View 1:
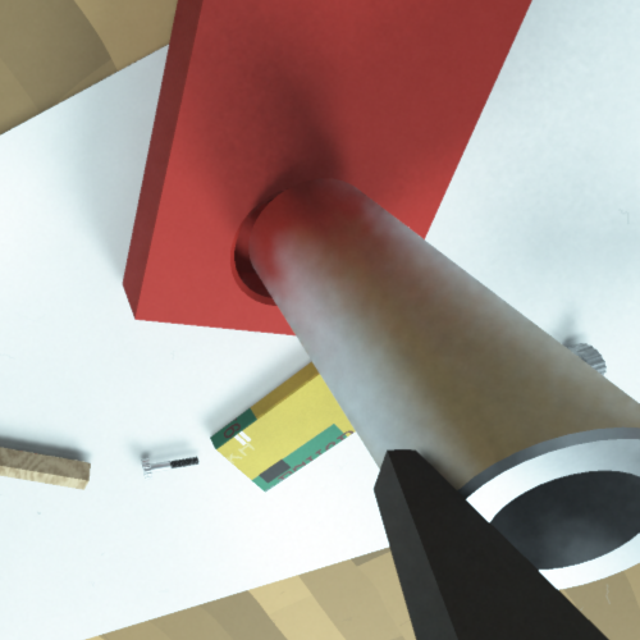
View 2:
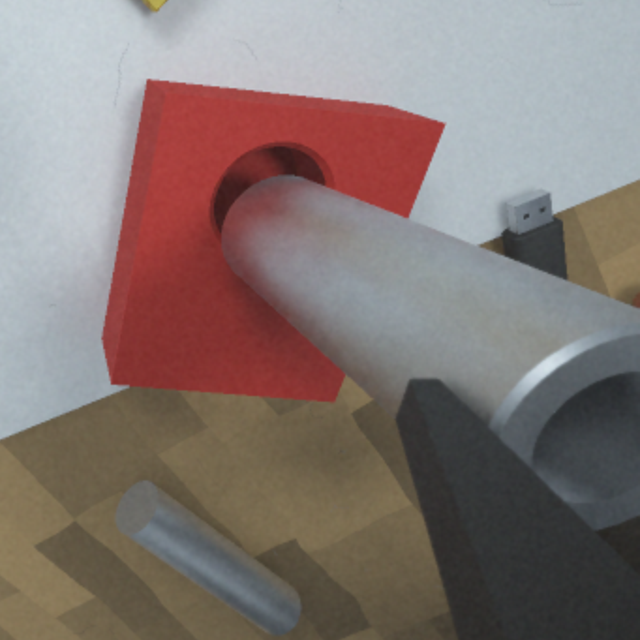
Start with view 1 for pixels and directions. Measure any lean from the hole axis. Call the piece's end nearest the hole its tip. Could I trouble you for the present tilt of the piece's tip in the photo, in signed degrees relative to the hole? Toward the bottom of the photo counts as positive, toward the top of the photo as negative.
-5°

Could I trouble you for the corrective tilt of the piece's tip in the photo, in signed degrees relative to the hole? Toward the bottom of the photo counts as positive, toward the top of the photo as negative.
+5°

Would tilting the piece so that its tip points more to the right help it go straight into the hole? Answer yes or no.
no

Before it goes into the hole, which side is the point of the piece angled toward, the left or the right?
It's angled toward the right.

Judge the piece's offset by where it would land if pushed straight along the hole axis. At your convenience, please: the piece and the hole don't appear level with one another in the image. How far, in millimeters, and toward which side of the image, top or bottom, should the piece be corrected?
Toward the bottom, 6.0 mm

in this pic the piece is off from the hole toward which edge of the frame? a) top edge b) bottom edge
a

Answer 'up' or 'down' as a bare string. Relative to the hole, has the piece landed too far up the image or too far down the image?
up
